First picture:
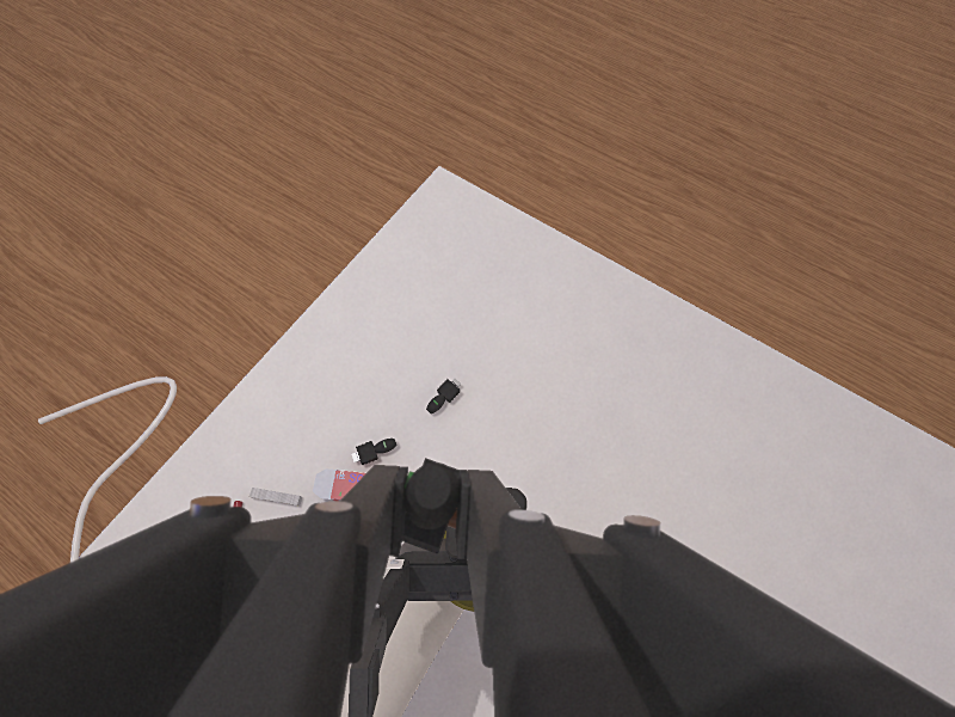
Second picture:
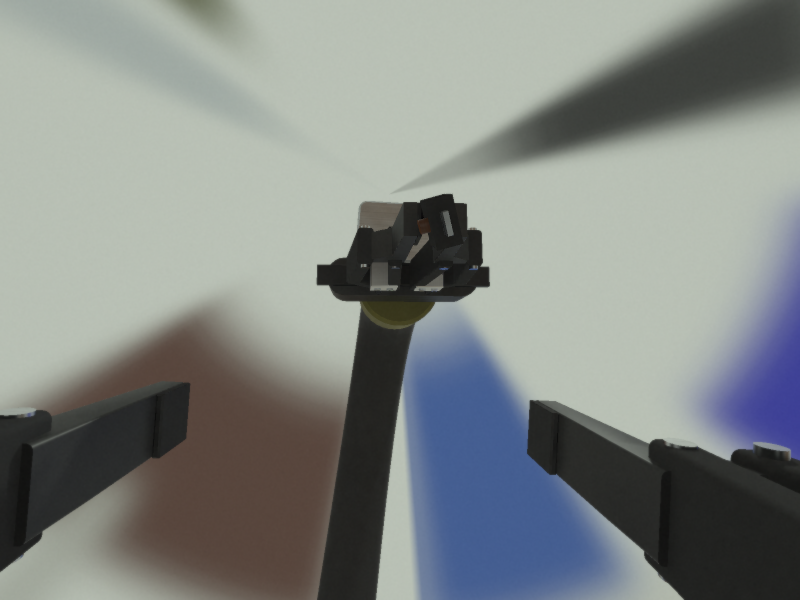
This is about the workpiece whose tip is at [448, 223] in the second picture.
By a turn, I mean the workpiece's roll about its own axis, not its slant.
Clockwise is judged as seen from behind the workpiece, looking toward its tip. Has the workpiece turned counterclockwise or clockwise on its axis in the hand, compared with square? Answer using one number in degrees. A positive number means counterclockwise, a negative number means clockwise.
-16.4
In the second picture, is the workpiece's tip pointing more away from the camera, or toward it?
toward
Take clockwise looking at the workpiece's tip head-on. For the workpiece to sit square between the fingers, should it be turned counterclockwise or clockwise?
clockwise
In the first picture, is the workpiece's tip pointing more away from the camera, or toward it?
away
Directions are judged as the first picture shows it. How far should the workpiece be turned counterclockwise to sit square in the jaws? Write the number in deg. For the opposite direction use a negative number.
16.4
